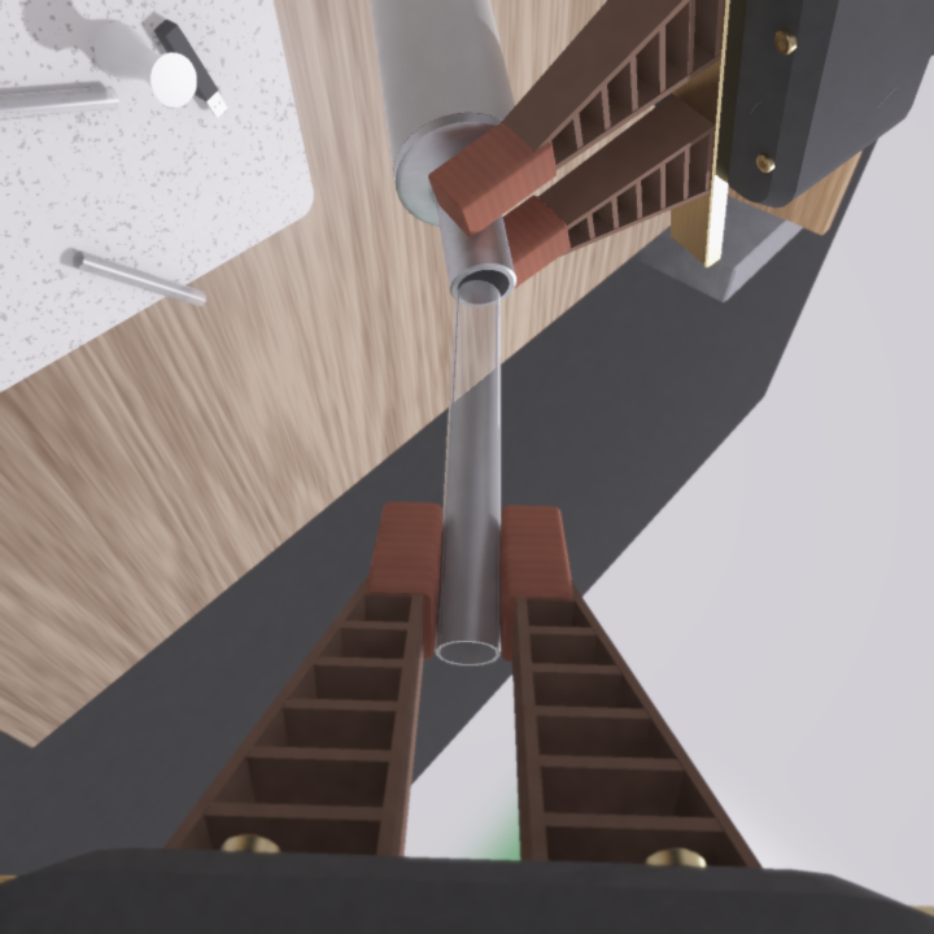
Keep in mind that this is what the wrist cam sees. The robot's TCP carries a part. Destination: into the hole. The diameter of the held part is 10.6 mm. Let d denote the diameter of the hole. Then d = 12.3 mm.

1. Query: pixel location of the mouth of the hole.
[483, 287]
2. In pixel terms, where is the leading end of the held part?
[477, 298]
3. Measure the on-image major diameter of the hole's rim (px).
53 px
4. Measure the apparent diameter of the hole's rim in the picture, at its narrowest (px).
33 px
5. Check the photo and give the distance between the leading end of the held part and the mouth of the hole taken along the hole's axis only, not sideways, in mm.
2 mm
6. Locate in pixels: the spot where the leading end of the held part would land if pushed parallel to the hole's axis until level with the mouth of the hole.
[476, 293]
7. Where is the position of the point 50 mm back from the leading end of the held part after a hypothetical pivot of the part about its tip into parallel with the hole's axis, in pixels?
[514, 494]
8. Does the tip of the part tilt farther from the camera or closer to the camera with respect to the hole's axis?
Farther
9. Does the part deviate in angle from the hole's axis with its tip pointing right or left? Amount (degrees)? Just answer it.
Right, 8°
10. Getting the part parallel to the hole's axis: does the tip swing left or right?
Left
